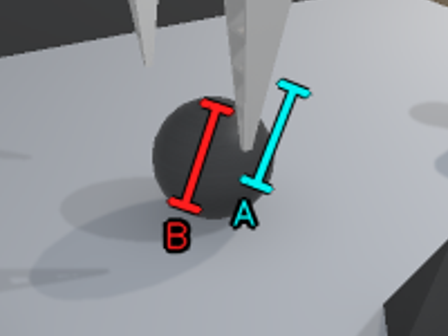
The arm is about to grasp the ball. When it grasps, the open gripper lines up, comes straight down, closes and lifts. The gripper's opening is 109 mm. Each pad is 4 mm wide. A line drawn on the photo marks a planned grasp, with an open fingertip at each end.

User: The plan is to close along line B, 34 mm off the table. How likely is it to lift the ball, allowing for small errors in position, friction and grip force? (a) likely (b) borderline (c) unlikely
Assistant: a
